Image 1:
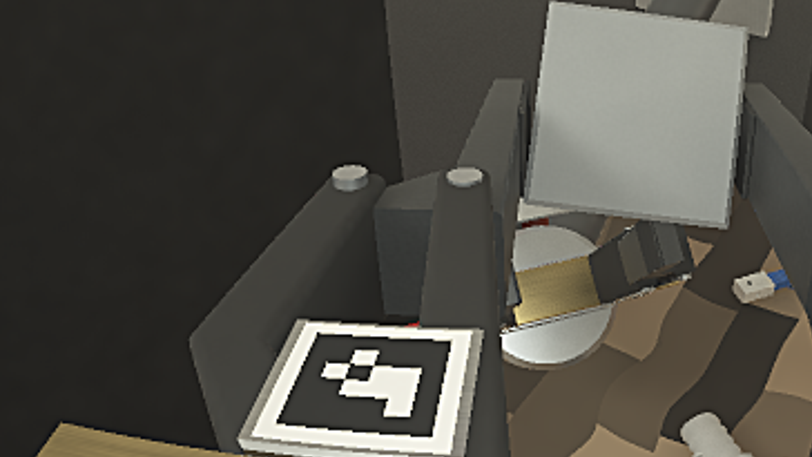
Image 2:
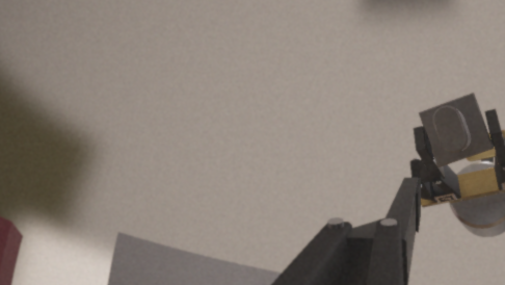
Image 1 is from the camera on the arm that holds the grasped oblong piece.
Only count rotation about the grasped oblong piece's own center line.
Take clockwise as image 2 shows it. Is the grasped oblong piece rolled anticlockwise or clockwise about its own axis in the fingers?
anticlockwise

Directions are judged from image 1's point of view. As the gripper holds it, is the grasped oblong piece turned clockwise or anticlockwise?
clockwise
